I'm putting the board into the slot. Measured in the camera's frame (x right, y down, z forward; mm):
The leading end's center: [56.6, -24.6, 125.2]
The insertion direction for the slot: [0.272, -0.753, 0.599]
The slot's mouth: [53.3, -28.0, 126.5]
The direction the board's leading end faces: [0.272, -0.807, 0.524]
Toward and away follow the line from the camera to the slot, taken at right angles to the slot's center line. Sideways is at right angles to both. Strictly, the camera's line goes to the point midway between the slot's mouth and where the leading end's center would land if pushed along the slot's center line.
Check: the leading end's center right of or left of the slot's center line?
Right

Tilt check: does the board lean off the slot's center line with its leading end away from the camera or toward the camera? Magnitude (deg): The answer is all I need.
5° toward

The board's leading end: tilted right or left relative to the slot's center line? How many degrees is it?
2° right

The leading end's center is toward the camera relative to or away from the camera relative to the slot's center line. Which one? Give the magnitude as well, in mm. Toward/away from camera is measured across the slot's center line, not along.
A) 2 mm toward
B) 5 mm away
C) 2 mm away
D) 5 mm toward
C
